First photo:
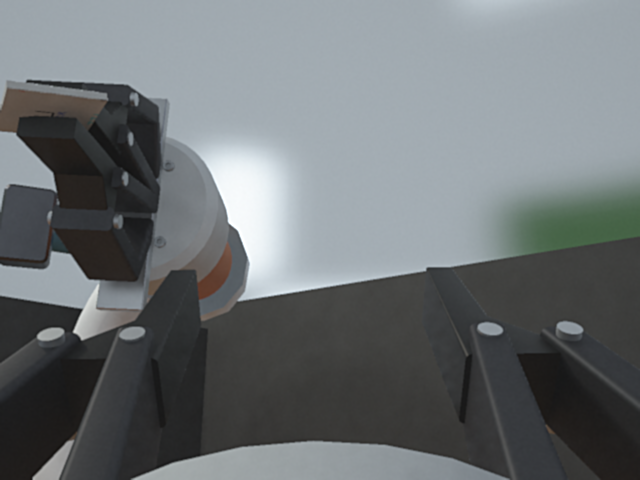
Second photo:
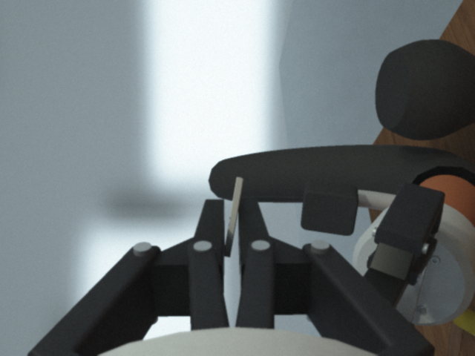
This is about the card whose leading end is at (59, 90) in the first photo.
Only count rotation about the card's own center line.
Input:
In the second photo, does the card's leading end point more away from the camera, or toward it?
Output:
Away

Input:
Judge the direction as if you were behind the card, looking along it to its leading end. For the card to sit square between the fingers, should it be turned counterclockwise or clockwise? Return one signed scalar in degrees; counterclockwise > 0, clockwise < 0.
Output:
10

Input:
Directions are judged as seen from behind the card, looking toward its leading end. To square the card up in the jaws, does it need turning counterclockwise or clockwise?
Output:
Counterclockwise
